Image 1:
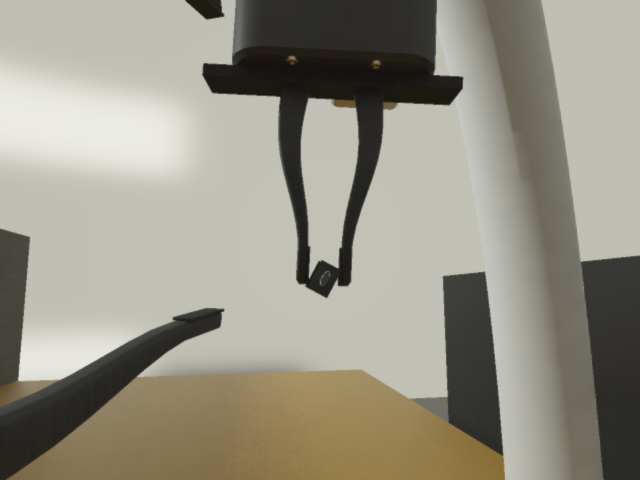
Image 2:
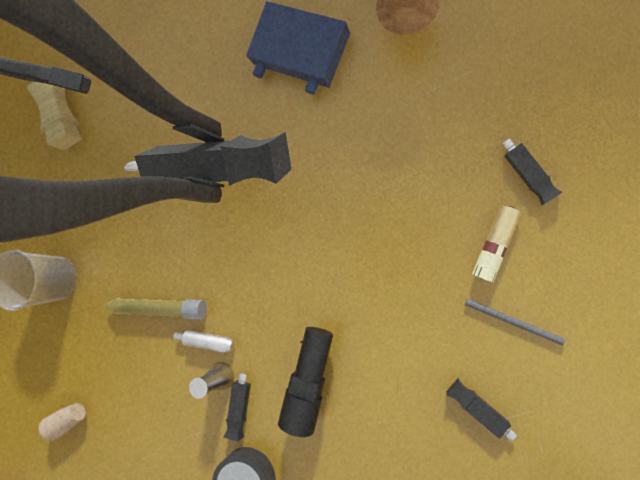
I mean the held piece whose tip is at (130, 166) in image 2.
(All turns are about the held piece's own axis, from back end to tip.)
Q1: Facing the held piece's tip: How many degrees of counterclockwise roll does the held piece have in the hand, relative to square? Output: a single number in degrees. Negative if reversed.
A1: -25

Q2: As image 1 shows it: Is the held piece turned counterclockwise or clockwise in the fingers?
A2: Clockwise

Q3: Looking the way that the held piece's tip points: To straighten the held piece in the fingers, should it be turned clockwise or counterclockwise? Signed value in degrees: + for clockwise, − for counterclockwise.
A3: 25

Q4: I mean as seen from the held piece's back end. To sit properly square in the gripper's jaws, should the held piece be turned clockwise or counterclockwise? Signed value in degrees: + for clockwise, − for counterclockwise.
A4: 25
